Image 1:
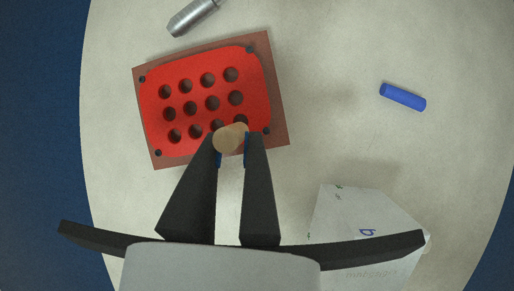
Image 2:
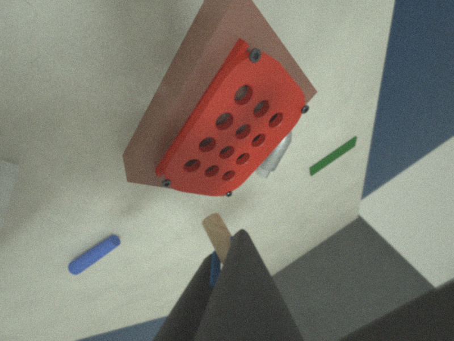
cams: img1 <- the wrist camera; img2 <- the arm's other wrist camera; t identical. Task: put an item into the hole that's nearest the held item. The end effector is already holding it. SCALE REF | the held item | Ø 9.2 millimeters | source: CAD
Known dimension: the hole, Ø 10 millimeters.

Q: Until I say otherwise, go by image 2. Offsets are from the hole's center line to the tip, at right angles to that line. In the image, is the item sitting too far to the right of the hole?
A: No
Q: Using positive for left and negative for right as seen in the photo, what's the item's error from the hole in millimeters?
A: +3 mm
